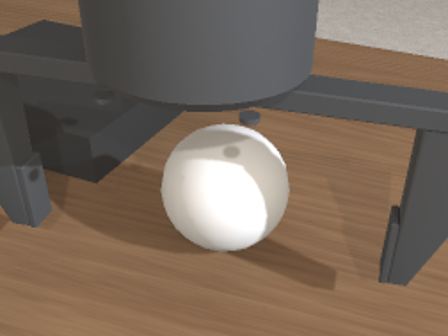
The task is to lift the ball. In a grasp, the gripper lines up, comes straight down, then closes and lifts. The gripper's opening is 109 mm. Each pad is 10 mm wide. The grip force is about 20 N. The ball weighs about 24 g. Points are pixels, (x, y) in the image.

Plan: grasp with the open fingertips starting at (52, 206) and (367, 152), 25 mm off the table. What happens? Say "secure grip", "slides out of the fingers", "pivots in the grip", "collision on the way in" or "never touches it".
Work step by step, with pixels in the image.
Way in: clear.
The fingers overlap it by 17 mm from their tips.
Width at the pads: 40 mm
Once gripped, the pads press on it about 10° from head-on.
Weight: about 24 g
Center of mass: (226, 187), 1 mm horizontally from the middle of where it's gripped
The pads can hold that.
Answer: secure grip
